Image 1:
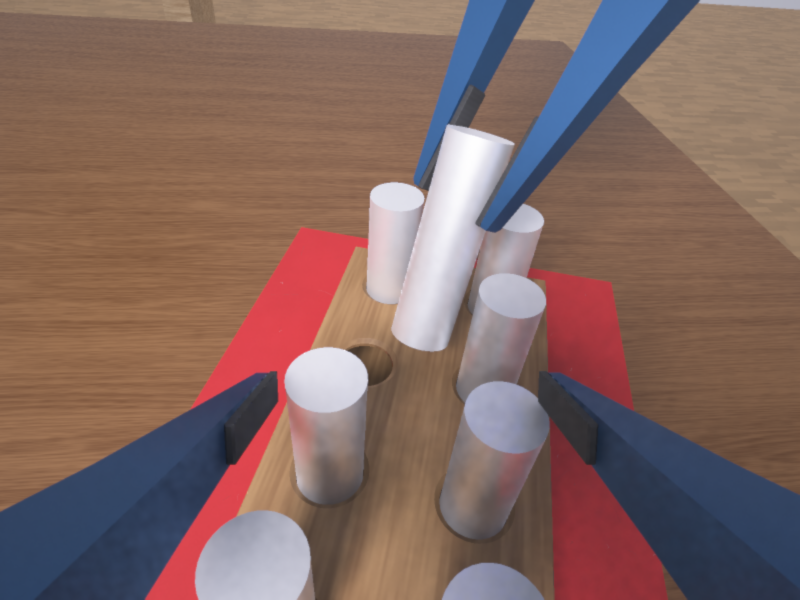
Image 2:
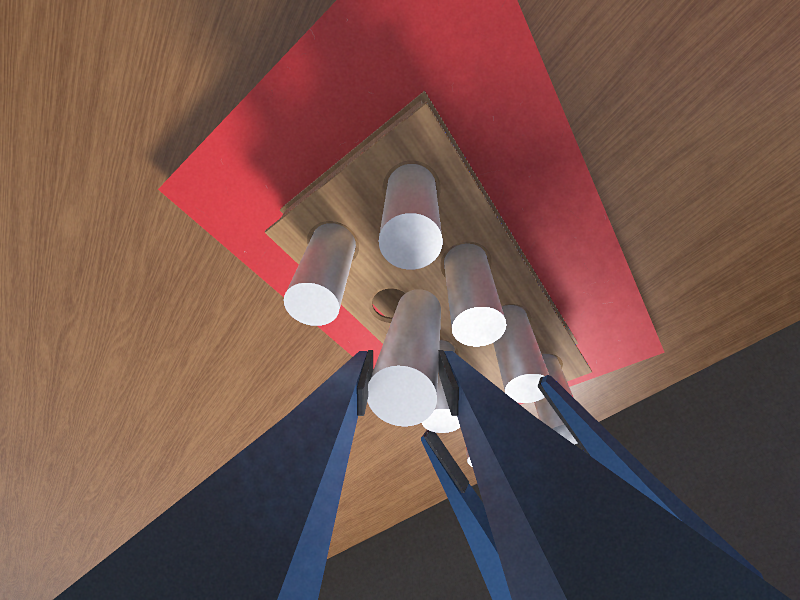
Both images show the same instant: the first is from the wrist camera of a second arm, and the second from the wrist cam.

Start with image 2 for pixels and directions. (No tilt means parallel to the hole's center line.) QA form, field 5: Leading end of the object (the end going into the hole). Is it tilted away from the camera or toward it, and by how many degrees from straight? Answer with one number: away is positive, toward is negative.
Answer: 18°
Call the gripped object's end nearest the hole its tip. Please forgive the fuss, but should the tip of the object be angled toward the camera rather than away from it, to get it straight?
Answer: Yes
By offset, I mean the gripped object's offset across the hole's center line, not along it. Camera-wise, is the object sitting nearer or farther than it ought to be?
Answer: nearer
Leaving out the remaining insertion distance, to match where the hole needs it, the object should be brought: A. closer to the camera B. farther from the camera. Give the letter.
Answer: B
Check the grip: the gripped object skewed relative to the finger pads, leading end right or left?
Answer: Right
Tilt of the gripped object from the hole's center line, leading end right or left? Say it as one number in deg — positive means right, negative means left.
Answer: 6
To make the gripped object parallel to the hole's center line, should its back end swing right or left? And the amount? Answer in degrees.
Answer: Right, 6°
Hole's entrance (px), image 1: [365, 361]
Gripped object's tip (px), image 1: [420, 334]
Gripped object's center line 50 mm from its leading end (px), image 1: [456, 215]
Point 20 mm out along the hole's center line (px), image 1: [366, 328]
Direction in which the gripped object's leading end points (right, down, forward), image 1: [-0.24, 0.88, 0.42]
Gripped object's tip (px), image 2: [419, 310]
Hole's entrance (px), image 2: [391, 305]
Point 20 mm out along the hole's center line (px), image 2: [389, 328]
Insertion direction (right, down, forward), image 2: [0.03, -0.62, 0.78]
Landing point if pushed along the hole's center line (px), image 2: [418, 287]
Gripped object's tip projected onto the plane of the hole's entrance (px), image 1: [415, 368]
